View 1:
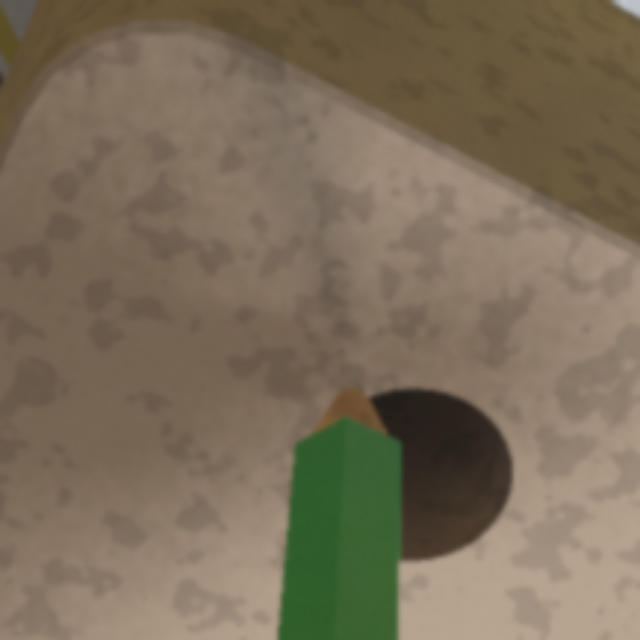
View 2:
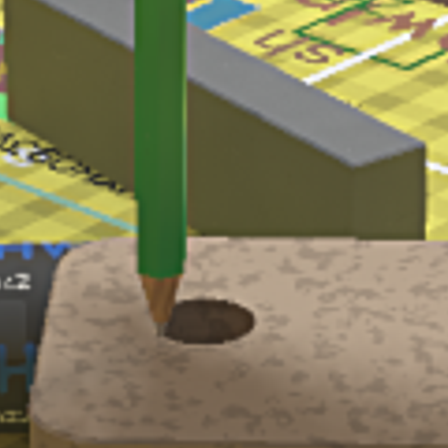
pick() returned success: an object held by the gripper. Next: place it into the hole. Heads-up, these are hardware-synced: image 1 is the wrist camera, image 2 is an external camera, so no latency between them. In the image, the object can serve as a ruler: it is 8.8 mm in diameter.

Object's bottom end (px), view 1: [352, 382]
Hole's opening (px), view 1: [411, 477]
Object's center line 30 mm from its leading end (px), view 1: [341, 612]
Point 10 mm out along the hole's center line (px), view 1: [415, 547]
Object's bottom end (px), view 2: [160, 336]
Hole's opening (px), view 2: [203, 321]
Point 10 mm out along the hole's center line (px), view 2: [203, 265]
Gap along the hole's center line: 1.7 mm
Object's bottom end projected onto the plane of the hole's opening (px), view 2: [160, 346]
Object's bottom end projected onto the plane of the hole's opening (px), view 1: [352, 371]

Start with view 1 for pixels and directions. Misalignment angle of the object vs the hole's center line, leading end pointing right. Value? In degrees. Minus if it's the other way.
2

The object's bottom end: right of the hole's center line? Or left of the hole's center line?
Left

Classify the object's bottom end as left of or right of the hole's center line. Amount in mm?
Left, 4.4 mm

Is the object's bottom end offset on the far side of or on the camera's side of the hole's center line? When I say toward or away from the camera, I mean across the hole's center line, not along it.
Camera's side

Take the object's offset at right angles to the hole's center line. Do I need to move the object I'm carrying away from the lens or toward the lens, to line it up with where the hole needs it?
I need to move it away from the lens.

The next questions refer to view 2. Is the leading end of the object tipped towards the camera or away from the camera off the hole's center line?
Away

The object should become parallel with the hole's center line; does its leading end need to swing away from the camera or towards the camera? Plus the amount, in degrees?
Towards, 2 deg
